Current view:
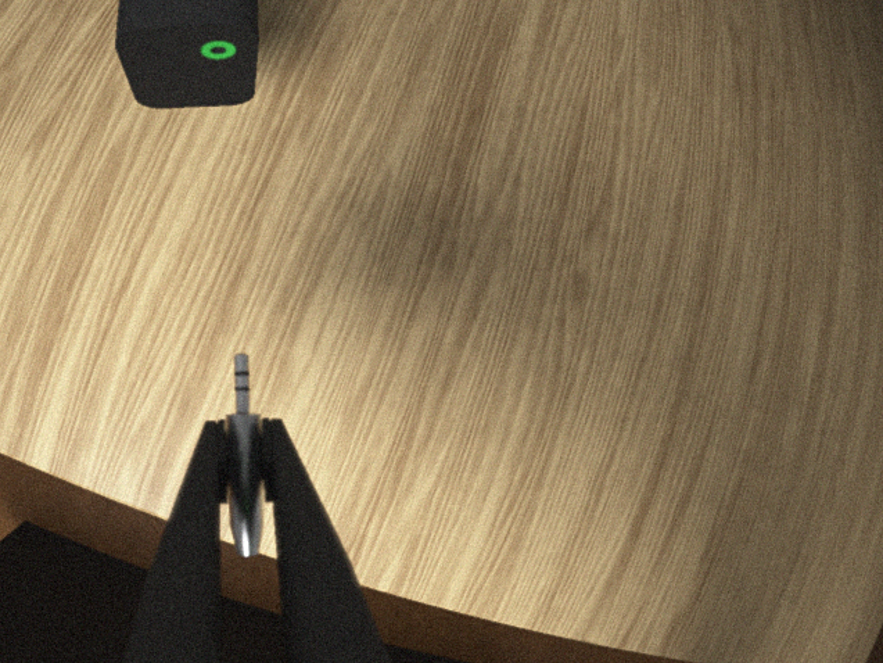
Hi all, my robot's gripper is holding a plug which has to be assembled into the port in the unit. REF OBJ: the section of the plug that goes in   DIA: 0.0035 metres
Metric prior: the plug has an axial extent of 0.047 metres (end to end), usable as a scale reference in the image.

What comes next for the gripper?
Swing the plug's rear end 3.2 degrees away from the camera, pivoting on its tip. Shift the plug 4.4 mm left and 0.7 mm away from the camera. Then slide it straight in.
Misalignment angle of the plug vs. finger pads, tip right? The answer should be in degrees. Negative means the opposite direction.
-0.1
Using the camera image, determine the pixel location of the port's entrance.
[218, 50]
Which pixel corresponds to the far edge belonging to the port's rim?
[218, 54]
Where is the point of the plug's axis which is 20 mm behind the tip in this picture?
[243, 439]
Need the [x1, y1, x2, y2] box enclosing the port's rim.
[210, 46, 226, 54]
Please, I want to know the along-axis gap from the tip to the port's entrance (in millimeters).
79.1
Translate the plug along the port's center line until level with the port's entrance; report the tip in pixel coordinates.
[235, 48]
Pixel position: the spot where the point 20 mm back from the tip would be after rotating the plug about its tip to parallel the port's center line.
[243, 439]
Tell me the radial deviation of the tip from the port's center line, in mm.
4.4
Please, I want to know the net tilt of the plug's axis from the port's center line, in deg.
3.2
